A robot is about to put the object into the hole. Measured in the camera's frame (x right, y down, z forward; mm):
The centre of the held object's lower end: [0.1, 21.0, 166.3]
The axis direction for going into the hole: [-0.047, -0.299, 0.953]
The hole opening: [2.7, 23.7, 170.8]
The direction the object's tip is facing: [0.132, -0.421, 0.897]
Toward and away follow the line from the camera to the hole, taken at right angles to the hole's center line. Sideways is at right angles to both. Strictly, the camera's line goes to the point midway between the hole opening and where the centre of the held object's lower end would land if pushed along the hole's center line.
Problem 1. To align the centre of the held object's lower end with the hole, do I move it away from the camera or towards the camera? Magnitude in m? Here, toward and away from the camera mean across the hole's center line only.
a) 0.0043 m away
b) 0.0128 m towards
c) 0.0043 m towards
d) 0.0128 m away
a
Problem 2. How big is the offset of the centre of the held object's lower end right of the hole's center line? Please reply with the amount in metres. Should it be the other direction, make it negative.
-0.0023
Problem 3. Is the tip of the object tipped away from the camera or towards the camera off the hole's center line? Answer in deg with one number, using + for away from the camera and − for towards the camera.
-6
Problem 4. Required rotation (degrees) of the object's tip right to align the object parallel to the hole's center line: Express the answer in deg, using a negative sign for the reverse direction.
-11
